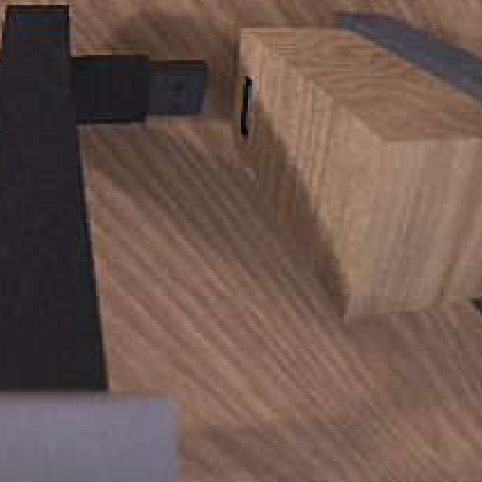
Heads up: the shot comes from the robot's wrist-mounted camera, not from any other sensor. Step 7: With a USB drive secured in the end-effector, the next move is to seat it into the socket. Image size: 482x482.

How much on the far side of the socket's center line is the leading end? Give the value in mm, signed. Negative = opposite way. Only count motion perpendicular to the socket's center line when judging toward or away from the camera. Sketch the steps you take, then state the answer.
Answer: Leading end at (203, 87), socket at (246, 107)
Gap along the axis ≈ 9.3 mm
Pushed straight in, it lands at (245, 87)
Its miss has a component of 0.7 px farther from the camera
Scale that way ≈ 1.45 px/mm
Offset = 0.7 / 1.45 = 0.5 mm
=> 0.5

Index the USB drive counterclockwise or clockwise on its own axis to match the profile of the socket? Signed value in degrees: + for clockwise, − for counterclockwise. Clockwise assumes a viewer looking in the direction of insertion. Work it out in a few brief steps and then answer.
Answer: Across its leading end, its midline runs from (201, 80) to (205, 95)
Matched to the socket, that would run from (200, 84) to (205, 91)
So it's rolled about 27° clockwise
=> -27

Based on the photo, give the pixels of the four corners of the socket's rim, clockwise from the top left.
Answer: (245, 74), (252, 82), (247, 140), (240, 131)

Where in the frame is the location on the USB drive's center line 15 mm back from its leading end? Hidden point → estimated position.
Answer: (131, 89)

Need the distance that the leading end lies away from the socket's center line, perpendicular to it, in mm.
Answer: 4.2
